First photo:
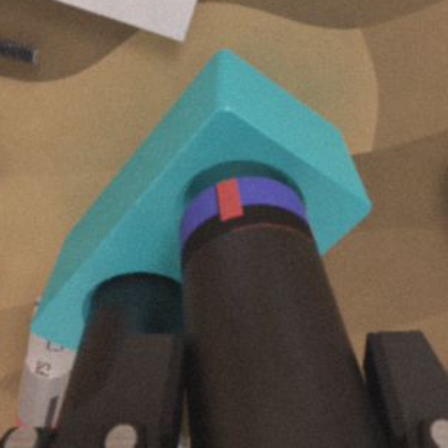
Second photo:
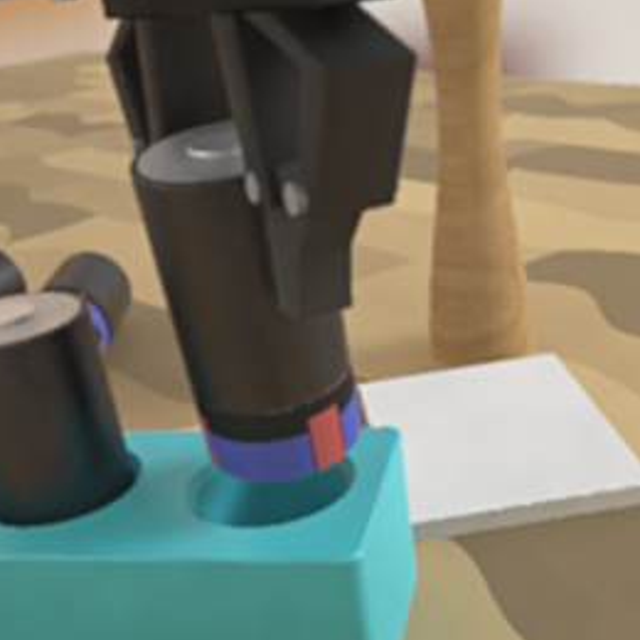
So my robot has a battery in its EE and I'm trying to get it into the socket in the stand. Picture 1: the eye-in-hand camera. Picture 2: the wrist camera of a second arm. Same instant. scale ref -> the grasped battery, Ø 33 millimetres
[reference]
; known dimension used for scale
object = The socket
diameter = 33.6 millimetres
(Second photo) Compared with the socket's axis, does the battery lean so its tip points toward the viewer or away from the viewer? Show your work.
If it were straight, the battery would be seen about 64° from end-on
It's seen about 57° from end-on
Its back end leans 64 - 57 = 7° toward the viewer, so its tip points away from the viewer
So: Away

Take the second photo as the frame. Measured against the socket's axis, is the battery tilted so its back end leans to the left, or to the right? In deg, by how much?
2° left

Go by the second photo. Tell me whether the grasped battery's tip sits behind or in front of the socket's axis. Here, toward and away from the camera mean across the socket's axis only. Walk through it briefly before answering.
The second photo: tip at (284, 436), socket at (270, 481)
The first photo: tip at (242, 224), socket at (240, 215)
Let g be the gap along the axis, d the offset away from the second photo's camera, and s the offset to the right in the second photo
s ≈ 4.8 mm
In the second photo it looks 9.0 mm out along the axis: 0.88 g + 0.48 d - 0.01 s = 9.0
In the first photo it looks 0.5 mm across the axis (right is positive): -0.93 d + 0.37 s = 0.5
Solving: g = 9.5 mm, d = 1.4 mm
So: Behind

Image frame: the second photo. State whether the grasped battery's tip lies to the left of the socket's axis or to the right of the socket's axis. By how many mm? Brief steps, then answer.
Tip at (284, 436), socket at (270, 481)
Gap along the axis ≈ 9.5 mm
Pushed straight in, it lands at (291, 474)
Its miss has a component of 22.1 px to the right
Scale that way ≈ 4.61 px/mm
Offset = 22.1 / 4.61 = 4.8 mm
So: 4.8 mm right
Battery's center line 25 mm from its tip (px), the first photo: (259, 308)
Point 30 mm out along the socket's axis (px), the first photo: (245, 302)
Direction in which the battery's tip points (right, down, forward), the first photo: [-0.16, -0.52, 0.84]
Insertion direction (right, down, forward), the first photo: [-0.06, -0.46, 0.89]
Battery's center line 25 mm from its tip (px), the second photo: (261, 331)
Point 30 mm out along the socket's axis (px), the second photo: (246, 352)
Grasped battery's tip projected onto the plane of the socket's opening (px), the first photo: (241, 201)

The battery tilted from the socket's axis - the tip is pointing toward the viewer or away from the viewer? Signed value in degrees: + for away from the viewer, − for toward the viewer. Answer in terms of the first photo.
-5

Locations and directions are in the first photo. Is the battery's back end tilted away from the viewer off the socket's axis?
Yes
